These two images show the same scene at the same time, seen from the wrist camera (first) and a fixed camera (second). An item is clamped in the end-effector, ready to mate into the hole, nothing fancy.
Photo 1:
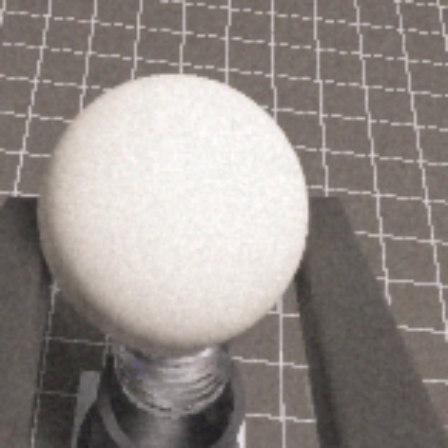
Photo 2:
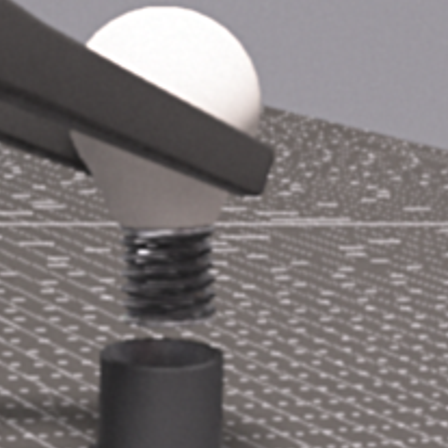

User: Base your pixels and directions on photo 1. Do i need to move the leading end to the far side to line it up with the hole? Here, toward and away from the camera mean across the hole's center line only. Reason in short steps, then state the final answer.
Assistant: Photo 1: leading end at x=172, y=364, hole at x=172, y=395
Photo 2: leading end at x=169, y=320, hole at x=162, y=353
Let g be the gap along the axis, d the offset away from photo 1's camera, and s the offset to the right in photo 1
s ≈ -0.9 mm
In photo 1 it looks 4.0 mm out along the axis: 0.46 g + 0.89 d = 4.0
In photo 2 it looks 5.8 mm out along the axis: 0.96 g + 0.1 d - 0.25 s = 5.8
Solving: g = 5.6 mm, d = 1.6 mm
Final answer: no
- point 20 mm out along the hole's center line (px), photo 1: x=188, y=323
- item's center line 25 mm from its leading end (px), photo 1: x=172, y=265
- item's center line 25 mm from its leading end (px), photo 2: x=165, y=176
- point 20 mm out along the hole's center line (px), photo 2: x=165, y=240
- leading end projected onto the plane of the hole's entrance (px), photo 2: x=168, y=351
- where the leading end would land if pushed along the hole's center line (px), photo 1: x=168, y=383
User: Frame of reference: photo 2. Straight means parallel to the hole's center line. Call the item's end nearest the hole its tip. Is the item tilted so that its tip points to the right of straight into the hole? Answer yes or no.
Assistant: yes
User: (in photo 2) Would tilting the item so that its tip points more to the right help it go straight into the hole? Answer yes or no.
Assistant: no
